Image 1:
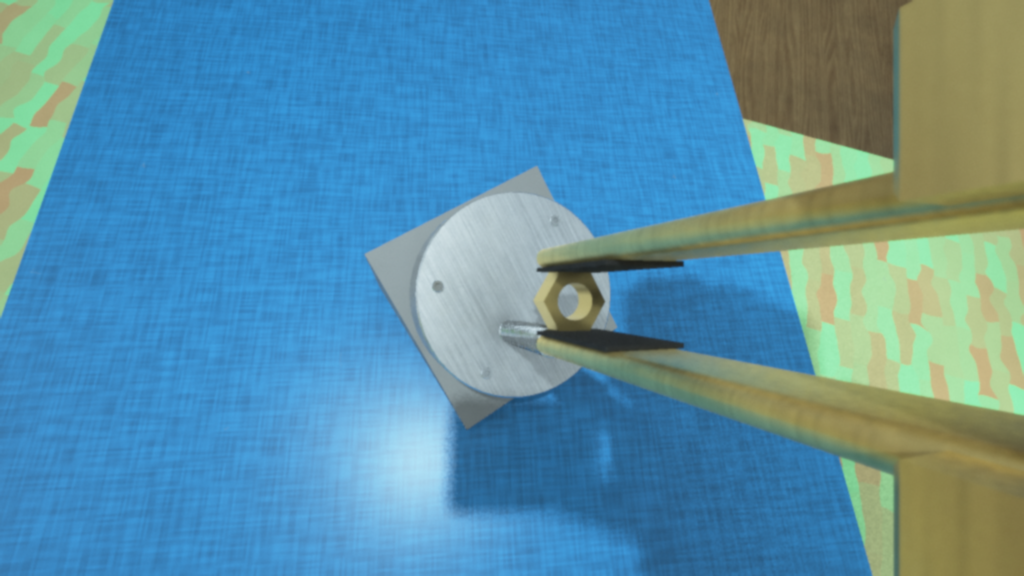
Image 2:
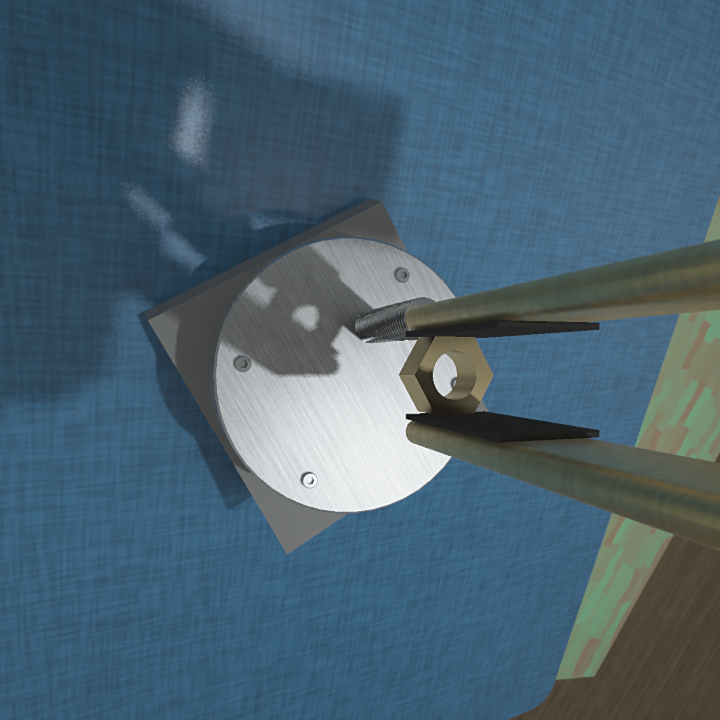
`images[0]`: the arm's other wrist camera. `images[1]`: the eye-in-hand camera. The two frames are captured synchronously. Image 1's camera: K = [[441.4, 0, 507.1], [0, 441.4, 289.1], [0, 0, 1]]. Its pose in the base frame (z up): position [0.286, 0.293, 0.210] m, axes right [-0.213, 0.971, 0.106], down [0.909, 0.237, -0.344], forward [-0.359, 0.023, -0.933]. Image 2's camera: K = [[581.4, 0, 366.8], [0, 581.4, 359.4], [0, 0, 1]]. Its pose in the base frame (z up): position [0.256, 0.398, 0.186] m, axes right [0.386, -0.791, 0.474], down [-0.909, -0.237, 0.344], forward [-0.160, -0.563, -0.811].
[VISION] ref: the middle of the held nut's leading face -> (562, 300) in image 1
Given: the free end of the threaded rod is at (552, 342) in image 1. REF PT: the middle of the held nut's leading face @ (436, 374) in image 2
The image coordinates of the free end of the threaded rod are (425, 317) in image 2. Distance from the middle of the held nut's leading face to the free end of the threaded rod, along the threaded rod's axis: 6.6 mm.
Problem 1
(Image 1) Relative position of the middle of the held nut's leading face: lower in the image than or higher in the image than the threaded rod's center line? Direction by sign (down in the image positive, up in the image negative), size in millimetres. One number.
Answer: -12.9
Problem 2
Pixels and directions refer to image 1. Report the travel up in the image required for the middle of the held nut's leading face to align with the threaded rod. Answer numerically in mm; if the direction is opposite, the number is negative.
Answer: -12.9
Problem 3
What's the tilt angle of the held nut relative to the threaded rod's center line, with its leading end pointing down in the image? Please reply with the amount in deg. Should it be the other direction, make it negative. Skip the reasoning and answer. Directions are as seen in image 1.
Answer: -1.1
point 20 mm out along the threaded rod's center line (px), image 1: (584, 351)
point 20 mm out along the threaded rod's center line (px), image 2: (466, 311)
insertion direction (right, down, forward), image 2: [-0.32, 0.00, 0.95]
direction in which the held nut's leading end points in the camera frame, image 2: [-0.35, 0.01, 0.94]
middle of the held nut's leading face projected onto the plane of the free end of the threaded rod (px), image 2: (424, 374)
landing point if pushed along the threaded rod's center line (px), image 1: (553, 299)
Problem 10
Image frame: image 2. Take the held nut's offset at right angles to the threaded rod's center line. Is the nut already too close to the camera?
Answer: Yes
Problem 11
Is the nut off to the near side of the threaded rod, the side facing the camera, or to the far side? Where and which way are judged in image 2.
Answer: near
